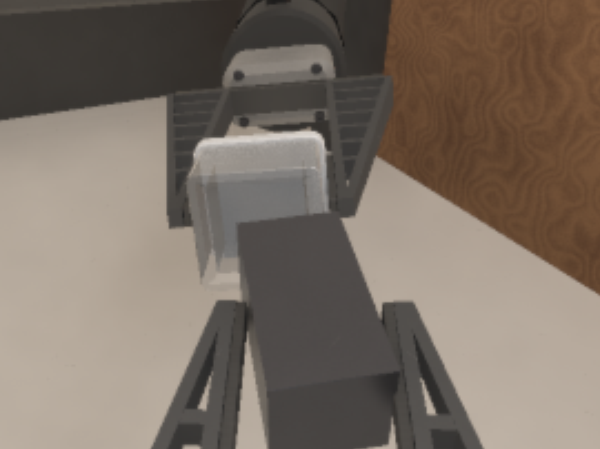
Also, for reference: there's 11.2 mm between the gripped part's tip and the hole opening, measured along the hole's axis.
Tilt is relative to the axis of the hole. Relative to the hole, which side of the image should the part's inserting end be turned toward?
Right
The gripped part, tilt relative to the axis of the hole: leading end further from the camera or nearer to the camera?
Nearer
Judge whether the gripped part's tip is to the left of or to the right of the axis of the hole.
Right
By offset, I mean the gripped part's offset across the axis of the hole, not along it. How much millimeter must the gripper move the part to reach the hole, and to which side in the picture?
7.6 mm to the left
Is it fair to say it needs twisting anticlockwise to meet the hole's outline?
Yes
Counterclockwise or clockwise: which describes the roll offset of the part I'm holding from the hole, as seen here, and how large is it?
Clockwise, 3.6°.
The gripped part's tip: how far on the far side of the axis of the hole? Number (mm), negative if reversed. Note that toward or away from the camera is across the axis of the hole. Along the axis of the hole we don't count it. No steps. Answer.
-0.8
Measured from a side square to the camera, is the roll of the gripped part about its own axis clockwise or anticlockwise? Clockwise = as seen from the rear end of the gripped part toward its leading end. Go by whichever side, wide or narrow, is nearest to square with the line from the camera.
Clockwise
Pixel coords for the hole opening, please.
(258, 232)
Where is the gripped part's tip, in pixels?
(287, 254)
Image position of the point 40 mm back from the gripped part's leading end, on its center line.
(327, 403)
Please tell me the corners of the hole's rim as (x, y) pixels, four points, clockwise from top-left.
(204, 190), (303, 183), (311, 272), (216, 277)
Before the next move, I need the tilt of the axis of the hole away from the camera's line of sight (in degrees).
27.0 degrees
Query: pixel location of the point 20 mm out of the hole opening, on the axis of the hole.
(252, 272)
